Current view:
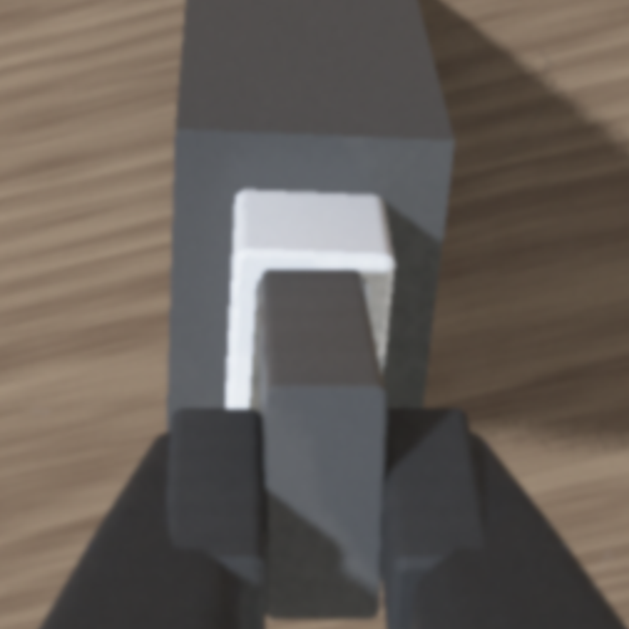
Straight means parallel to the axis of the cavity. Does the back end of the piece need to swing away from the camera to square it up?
Yes
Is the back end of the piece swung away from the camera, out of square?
No
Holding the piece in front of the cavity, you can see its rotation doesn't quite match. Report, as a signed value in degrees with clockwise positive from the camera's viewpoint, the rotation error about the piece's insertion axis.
-2.7 degrees
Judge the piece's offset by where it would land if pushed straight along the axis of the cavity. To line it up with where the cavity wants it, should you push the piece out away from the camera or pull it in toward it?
Push out
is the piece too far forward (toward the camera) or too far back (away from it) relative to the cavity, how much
too far forward, 3.5 mm
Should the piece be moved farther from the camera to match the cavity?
Yes
